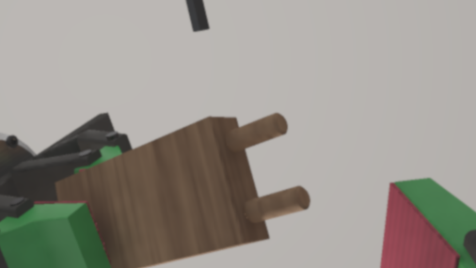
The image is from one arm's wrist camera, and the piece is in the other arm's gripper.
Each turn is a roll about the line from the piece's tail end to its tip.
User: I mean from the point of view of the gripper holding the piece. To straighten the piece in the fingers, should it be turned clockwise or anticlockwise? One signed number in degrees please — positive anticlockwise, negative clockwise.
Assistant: -26
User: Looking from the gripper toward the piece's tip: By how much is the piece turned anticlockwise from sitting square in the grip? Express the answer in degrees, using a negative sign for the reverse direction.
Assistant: 26
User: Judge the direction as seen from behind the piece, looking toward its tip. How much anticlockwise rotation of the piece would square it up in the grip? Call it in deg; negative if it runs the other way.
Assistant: -26
